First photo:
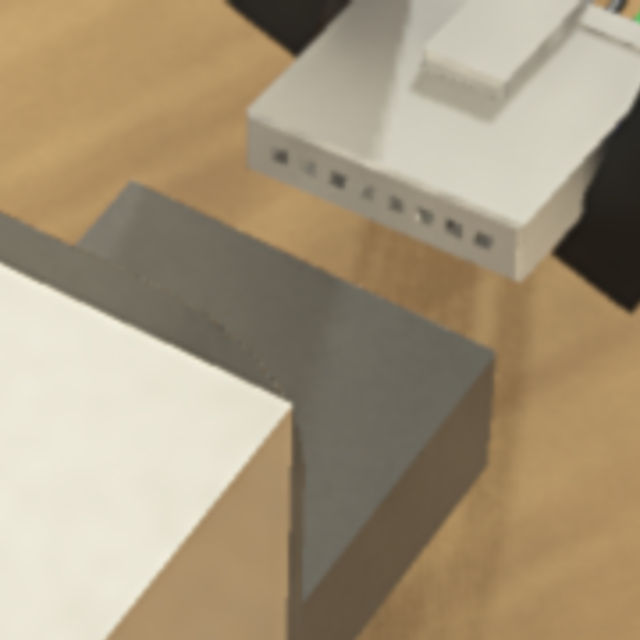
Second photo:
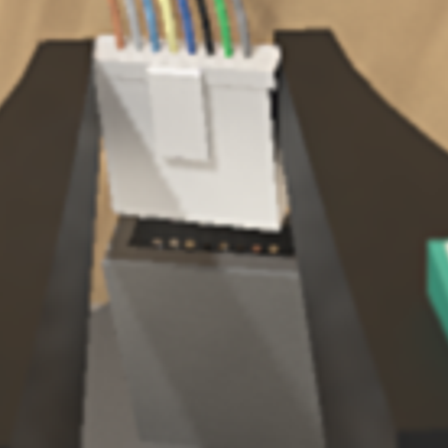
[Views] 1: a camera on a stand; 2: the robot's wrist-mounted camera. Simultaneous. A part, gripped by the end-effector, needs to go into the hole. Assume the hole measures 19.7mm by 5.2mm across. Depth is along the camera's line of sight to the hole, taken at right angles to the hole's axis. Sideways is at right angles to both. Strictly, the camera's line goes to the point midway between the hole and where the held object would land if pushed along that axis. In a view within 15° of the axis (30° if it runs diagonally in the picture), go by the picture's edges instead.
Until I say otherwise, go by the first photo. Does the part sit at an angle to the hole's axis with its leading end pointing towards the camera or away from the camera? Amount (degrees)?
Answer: Towards, 6°
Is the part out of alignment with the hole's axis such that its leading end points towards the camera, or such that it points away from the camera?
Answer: Towards
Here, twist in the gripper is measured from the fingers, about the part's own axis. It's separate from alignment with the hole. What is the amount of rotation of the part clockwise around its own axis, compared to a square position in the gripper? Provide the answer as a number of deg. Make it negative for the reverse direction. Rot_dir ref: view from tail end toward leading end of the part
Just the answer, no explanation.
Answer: +18
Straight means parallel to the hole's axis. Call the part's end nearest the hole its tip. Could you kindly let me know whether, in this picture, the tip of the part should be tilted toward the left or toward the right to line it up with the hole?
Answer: The tip should be tilted toward the right.
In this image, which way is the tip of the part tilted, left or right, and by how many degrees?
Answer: Left, 3 degrees
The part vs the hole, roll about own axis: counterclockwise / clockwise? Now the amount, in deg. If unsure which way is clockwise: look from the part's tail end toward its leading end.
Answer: Clockwise, 4°
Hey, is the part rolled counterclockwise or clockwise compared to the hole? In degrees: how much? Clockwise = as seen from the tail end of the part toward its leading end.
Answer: Clockwise, 4°
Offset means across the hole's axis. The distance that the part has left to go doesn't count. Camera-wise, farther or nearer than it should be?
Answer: Nearer
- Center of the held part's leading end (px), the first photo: x=381, y=198
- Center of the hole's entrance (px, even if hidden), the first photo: x=313, y=319
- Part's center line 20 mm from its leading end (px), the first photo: x=545, y=22
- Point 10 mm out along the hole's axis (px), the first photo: x=399, y=213
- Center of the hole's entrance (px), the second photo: x=213, y=236
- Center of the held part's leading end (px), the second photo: x=200, y=210
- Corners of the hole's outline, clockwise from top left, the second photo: x=137, y=215, x=300, y=225, x=293, y=258, x=127, y=246
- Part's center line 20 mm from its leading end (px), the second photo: x=183, y=55
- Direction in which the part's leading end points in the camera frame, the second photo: [0.10, 0.91, 0.41]
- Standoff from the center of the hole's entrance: 7 mm
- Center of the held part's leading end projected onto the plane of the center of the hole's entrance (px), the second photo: x=207, y=259
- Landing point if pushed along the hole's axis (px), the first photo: x=316, y=278
